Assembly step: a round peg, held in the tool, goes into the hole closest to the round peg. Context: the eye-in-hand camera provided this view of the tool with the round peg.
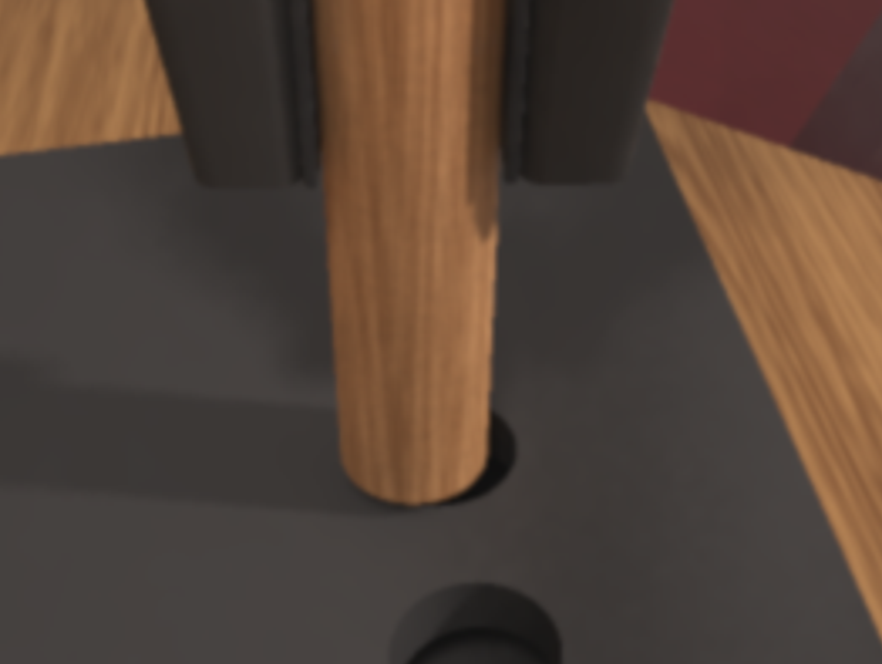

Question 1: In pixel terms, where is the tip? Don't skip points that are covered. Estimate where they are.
(413, 455)
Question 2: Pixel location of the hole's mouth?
(442, 450)
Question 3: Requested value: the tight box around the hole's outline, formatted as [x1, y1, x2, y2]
[367, 398, 517, 506]
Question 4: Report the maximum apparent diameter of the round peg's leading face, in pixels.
128 px
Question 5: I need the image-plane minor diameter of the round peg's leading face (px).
90 px
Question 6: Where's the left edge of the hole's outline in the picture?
(367, 457)
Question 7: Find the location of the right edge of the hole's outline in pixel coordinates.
(516, 443)
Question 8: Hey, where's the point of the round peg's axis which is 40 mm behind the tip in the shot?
(410, 112)
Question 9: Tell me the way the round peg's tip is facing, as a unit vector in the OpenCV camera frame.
[0.02, 0.73, 0.69]
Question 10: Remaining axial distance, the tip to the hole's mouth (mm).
1.5 mm
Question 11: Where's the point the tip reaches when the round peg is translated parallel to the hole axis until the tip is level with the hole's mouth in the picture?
(414, 465)
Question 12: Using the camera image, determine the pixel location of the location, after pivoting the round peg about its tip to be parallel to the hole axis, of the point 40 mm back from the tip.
(378, 118)
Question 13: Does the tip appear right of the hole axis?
no
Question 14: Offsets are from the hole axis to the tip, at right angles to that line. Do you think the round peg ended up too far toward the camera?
Yes
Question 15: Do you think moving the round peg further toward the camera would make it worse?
Yes
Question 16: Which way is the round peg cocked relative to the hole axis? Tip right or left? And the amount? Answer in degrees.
left, 4°
